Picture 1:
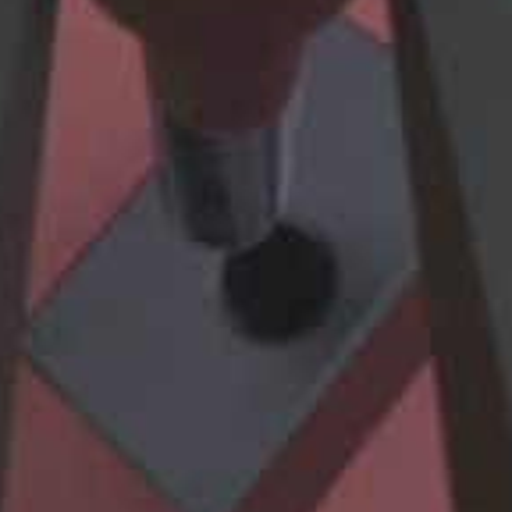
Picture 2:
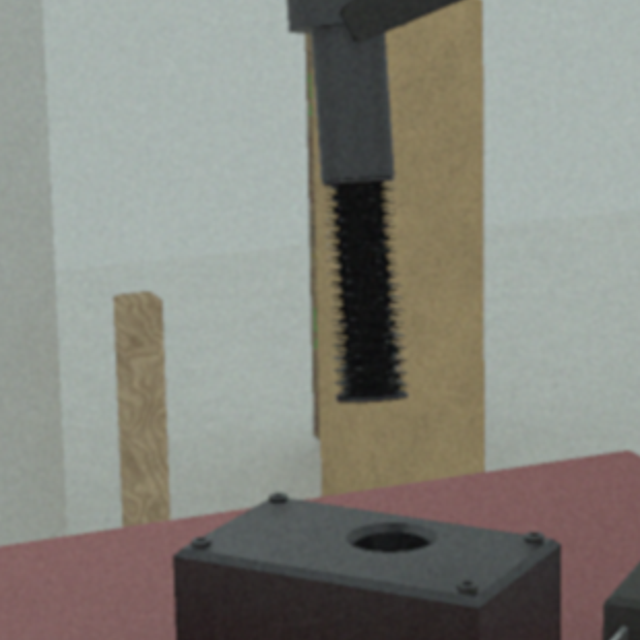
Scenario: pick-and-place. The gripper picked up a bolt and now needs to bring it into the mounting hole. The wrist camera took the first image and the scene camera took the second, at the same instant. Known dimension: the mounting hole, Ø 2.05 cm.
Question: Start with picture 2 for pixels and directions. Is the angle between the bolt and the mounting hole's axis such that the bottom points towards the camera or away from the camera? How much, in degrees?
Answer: Towards, 12°
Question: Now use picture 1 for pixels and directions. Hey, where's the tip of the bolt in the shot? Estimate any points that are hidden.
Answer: [224, 192]
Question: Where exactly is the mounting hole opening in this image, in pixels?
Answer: [272, 276]
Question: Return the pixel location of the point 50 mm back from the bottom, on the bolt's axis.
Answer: [223, 79]
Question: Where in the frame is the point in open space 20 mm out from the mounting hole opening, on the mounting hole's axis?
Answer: [251, 250]
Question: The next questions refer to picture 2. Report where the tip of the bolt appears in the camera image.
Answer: [372, 400]
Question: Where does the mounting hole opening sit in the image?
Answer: [391, 537]
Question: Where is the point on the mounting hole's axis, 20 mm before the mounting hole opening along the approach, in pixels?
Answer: [390, 465]
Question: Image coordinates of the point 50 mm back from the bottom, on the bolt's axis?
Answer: [359, 208]
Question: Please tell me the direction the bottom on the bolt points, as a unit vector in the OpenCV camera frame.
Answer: [0.06, 1.00, 0.03]
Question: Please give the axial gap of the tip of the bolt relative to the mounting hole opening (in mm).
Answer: 38.4 mm
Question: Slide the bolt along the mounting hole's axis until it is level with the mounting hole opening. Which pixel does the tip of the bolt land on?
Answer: [374, 539]
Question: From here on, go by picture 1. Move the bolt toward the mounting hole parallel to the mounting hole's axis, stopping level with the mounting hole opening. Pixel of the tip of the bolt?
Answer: [268, 249]
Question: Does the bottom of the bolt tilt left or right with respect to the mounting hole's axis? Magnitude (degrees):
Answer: Left, 12°
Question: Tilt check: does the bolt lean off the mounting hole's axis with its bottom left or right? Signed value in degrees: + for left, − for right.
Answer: 12
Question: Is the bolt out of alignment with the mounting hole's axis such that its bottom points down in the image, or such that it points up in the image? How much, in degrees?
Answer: 0°
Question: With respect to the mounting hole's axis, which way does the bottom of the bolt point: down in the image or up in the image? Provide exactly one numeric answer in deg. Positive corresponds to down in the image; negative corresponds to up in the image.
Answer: 0
